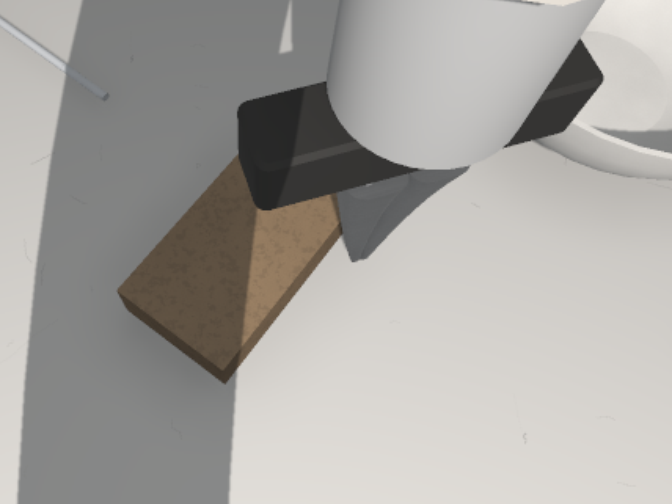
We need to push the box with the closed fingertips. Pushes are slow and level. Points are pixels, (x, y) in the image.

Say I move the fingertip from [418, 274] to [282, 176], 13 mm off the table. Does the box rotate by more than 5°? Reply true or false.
true
